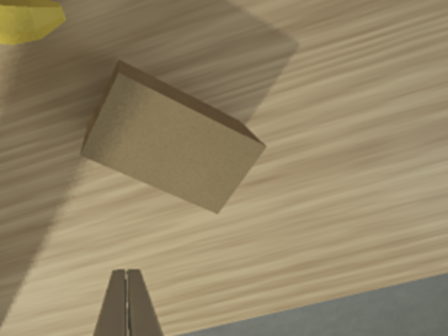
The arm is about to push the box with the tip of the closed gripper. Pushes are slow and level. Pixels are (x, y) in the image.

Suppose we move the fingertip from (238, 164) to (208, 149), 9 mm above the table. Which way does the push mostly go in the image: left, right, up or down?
left

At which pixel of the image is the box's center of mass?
(167, 136)

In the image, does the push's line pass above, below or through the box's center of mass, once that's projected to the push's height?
Through it

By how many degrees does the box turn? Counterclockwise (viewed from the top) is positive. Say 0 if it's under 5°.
0
